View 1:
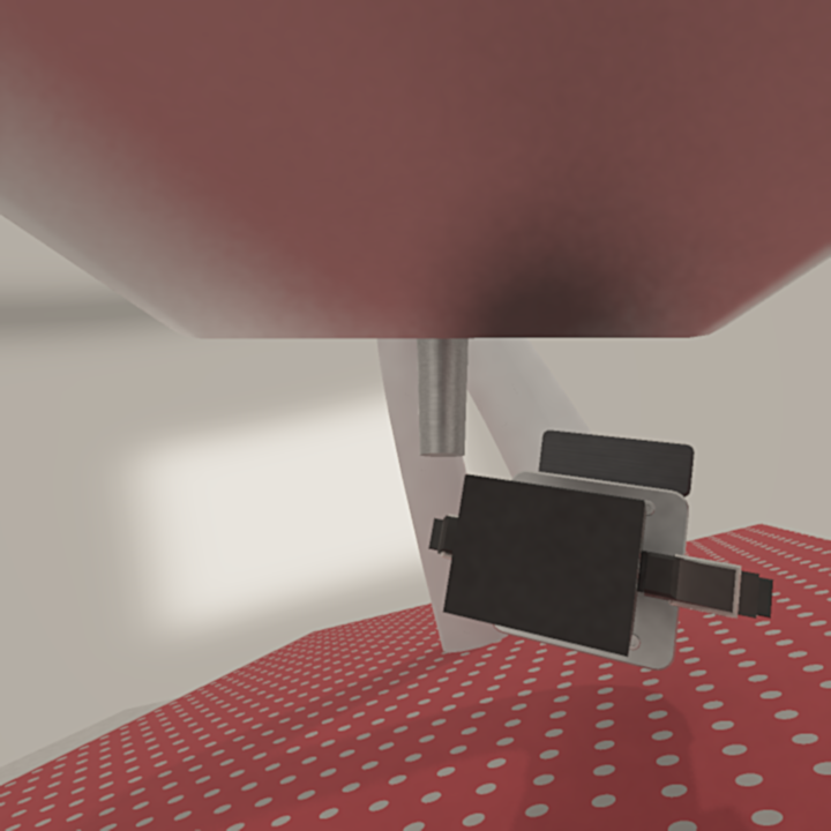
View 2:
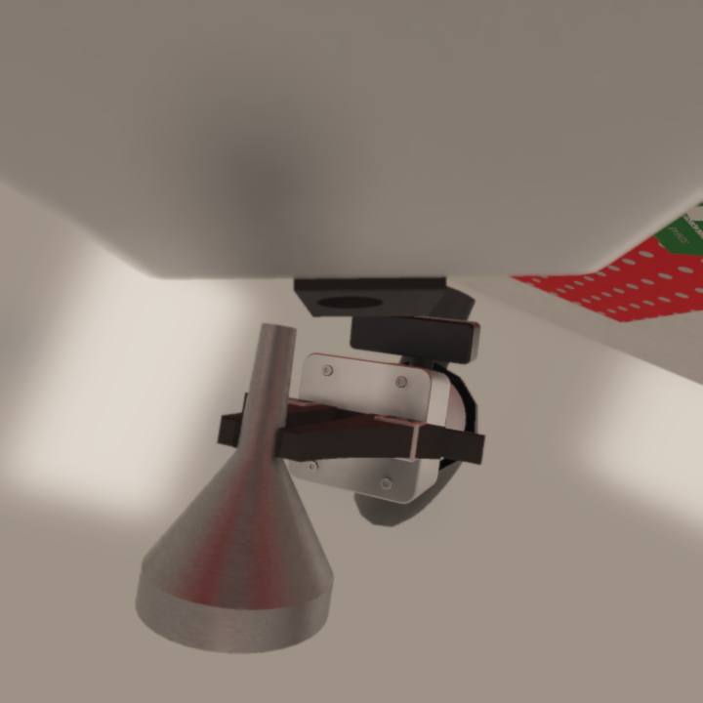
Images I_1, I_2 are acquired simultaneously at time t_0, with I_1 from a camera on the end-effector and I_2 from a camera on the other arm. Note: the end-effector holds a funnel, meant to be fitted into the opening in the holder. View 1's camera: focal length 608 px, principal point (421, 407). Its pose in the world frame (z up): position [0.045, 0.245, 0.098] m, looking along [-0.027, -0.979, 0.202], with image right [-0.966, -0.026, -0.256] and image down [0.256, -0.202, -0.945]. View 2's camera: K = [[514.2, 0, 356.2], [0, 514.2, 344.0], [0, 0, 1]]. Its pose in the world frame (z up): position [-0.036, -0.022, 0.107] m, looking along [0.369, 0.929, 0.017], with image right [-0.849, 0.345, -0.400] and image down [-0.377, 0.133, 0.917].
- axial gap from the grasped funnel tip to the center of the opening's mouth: 3.8 mm
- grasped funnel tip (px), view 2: (279, 326)
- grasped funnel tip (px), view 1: (442, 455)
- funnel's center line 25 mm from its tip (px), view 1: (442, 347)
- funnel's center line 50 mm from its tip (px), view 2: (251, 499)
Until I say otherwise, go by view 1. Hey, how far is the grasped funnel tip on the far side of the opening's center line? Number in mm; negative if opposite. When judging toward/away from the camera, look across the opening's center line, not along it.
-9.5
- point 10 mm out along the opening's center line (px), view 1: (549, 449)
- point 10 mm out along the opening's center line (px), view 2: (350, 341)
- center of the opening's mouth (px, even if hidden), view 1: (543, 491)
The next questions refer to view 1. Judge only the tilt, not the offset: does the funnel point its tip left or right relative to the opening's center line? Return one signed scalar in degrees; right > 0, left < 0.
9
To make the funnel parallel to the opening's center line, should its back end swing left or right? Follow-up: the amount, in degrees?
right, 9 degrees
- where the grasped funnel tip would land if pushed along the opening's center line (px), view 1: (439, 471)
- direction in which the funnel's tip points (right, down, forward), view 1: [-0.01, 0.99, -0.17]
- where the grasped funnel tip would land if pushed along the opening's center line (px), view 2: (279, 313)
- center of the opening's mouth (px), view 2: (350, 302)
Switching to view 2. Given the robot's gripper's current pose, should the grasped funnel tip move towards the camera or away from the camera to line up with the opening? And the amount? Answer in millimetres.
towards, 17.5 mm
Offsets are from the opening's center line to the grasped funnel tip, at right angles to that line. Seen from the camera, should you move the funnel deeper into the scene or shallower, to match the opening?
Shallower
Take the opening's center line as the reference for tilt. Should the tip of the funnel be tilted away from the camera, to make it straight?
Yes
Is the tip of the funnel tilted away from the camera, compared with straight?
No
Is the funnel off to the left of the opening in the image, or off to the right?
It's off to the left.
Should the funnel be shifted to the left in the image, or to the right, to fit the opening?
It should be shifted to the right.
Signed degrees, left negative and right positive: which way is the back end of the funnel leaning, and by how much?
-9°
